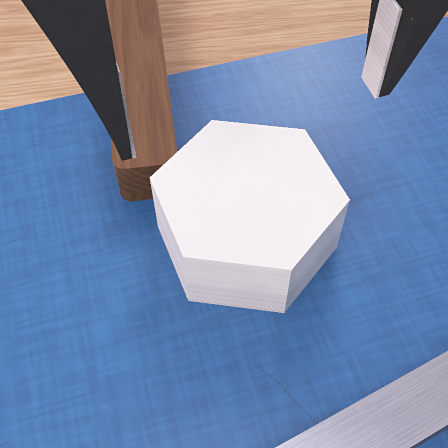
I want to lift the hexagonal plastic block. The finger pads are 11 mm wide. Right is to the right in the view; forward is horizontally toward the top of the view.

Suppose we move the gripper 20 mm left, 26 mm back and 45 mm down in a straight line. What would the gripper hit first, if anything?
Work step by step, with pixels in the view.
Path of the gripper's tip: (254, 116) to (198, 253)
Height above the table: 73 mm to 27 mm
After 47 mm, a finger hits the hexagonal plastic block at (309, 193).
Answer: The hexagonal plastic block
